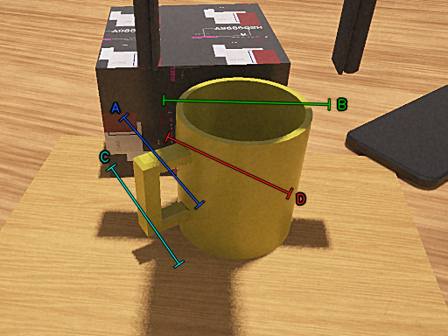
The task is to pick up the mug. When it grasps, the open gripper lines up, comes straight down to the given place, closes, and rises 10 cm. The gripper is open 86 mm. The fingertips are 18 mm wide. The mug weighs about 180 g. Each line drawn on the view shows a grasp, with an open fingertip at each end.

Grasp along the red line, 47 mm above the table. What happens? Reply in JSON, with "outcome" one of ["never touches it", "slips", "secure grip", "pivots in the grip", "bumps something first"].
{"outcome": "secure grip"}
